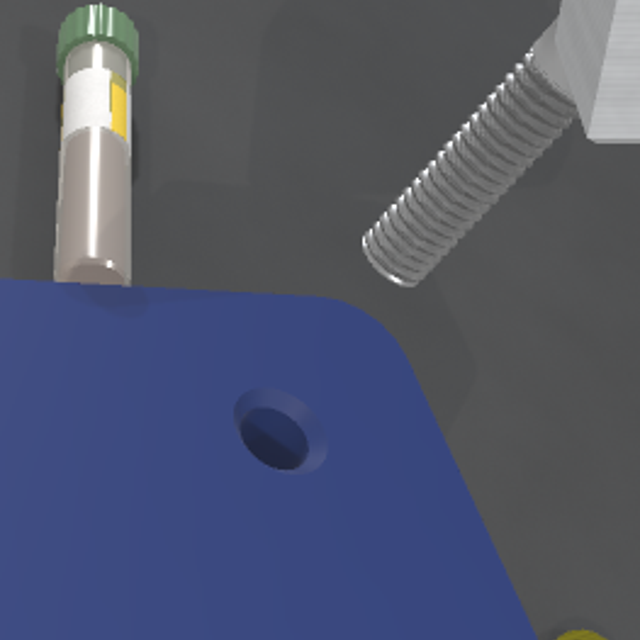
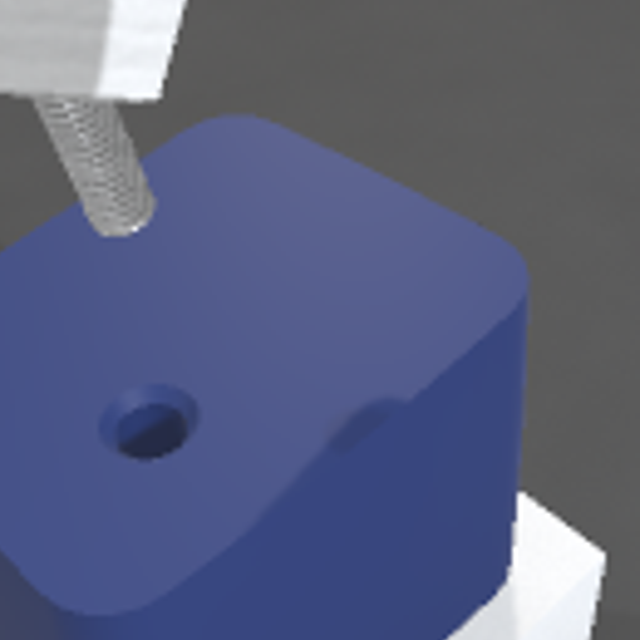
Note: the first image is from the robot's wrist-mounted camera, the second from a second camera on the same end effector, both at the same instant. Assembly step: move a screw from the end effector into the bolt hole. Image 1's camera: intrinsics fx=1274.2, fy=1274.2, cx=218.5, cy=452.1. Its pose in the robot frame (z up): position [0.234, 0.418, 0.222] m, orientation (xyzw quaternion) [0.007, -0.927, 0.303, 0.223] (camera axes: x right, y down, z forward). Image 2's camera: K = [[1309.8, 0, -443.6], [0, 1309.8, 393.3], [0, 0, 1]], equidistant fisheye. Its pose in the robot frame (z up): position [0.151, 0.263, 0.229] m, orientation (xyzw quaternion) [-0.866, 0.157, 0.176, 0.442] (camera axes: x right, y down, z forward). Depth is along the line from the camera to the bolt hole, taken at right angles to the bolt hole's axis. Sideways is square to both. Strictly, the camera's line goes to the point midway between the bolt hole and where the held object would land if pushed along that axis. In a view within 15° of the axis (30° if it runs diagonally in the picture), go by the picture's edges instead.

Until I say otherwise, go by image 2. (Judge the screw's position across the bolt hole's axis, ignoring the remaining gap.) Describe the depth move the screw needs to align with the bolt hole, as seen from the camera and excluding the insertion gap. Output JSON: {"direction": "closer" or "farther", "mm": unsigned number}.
{"direction": "closer", "mm": 0.9}

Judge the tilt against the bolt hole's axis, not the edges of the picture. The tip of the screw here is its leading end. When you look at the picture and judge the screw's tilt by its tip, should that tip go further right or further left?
The tip should go further left.

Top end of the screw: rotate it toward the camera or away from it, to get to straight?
Away

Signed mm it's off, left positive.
-2.0 mm
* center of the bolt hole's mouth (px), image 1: [281, 430]
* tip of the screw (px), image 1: [389, 261]
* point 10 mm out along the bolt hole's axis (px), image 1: [332, 365]
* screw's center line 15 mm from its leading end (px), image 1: [517, 122]
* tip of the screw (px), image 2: [122, 212]
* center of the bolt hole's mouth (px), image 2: [148, 421]
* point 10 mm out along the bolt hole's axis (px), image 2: [131, 343]
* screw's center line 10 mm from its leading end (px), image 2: [84, 125]
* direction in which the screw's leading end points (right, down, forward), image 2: [0.57, 0.59, 0.57]
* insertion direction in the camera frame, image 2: [0.44, 0.71, 0.55]
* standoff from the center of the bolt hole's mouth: 23.4 mm
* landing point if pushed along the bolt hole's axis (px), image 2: [167, 410]
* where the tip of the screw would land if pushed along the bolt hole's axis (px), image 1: [260, 428]
